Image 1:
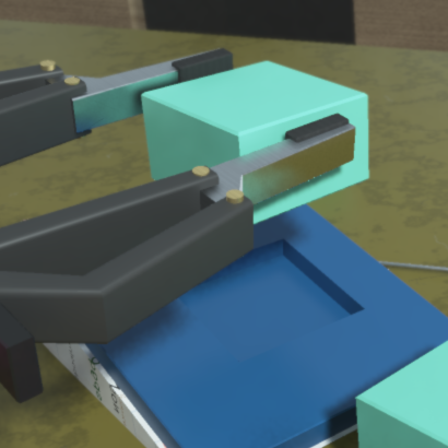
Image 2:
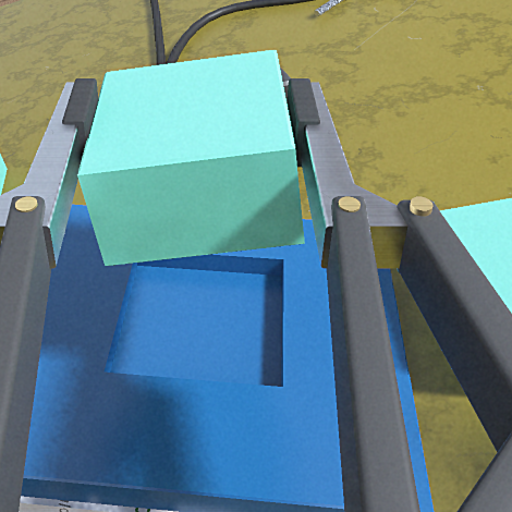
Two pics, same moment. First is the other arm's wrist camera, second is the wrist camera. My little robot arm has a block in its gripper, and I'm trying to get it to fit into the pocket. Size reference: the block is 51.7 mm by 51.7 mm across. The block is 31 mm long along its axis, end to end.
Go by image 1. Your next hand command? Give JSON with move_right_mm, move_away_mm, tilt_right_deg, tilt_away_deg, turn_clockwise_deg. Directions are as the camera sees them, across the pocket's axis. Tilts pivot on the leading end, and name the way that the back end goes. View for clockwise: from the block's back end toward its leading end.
{"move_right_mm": 2.1, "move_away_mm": 2.9, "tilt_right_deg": 5, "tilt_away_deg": -7, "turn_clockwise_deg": 6}
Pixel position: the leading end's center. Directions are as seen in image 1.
(260, 180)
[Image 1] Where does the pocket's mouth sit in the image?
(263, 294)
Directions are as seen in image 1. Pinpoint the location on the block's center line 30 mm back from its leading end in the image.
(254, 95)
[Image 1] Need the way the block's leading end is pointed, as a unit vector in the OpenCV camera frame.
[-0.01, 0.89, 0.46]
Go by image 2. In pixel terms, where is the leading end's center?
(204, 195)
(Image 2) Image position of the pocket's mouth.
(201, 310)
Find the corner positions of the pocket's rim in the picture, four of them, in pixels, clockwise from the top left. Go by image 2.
(136, 249), (283, 259), (283, 386), (103, 372)
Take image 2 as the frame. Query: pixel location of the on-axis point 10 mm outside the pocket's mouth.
(201, 289)
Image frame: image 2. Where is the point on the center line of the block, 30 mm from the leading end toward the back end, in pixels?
(187, 106)
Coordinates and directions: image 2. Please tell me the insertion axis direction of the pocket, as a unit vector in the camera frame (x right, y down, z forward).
[0.00, 0.85, 0.53]
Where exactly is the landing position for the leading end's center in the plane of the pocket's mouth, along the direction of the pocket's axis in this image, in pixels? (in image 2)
(204, 318)
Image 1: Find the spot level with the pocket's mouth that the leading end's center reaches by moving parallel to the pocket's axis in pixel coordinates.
(257, 299)
